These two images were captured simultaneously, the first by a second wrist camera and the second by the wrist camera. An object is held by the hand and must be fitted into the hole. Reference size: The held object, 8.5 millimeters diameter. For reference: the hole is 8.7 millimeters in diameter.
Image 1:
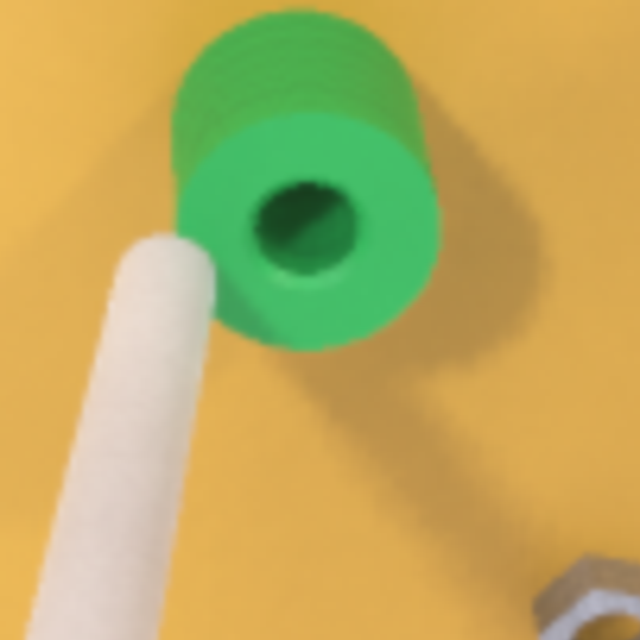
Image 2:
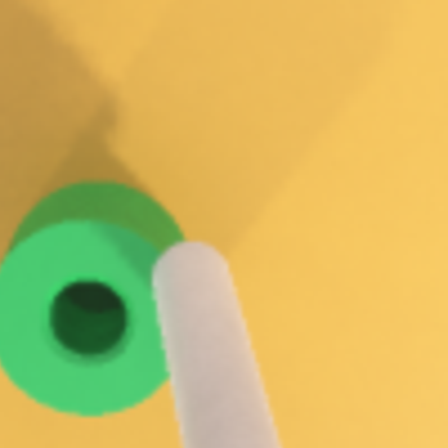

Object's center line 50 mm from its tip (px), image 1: (110, 552)
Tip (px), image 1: (166, 281)
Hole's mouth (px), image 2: (87, 320)
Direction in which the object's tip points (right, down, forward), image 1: [0.11, -0.41, 0.91]
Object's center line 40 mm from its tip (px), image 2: (222, 409)
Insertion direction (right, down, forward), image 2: [-0.05, -0.33, 0.94]
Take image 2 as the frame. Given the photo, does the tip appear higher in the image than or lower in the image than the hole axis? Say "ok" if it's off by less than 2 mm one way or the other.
Higher
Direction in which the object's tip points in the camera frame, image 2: [-0.14, -0.39, 0.91]
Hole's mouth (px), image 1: (307, 234)
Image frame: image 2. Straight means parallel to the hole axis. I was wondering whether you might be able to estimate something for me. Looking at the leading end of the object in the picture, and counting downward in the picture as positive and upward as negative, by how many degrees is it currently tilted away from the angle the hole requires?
-4°
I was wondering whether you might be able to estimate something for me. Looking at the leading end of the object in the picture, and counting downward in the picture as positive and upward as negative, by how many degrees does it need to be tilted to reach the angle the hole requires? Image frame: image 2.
+4°
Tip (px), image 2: (191, 279)
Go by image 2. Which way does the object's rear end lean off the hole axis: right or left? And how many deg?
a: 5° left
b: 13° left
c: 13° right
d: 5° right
d
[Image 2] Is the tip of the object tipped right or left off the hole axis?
Left
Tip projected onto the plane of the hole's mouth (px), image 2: (191, 277)
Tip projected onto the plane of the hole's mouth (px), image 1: (166, 278)
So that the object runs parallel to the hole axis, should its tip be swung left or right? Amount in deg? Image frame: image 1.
Left, 5°
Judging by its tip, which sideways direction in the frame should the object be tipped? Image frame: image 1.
Left
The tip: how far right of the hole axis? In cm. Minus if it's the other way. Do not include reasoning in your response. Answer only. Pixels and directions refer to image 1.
-1.2
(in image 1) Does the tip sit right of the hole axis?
No
